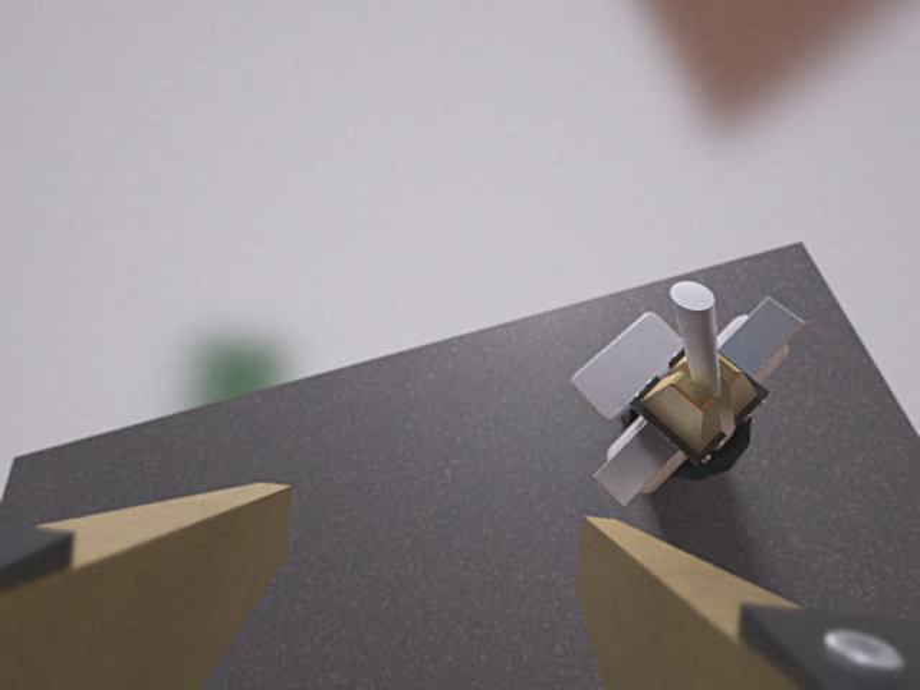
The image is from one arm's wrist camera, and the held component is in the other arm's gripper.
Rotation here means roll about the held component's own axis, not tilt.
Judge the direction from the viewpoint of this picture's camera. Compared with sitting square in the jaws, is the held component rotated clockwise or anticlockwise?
Anticlockwise

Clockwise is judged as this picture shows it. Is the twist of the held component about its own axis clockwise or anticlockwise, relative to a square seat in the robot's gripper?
Anticlockwise

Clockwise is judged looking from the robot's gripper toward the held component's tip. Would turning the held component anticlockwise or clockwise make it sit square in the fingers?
Anticlockwise

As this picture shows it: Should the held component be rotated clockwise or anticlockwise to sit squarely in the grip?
Clockwise
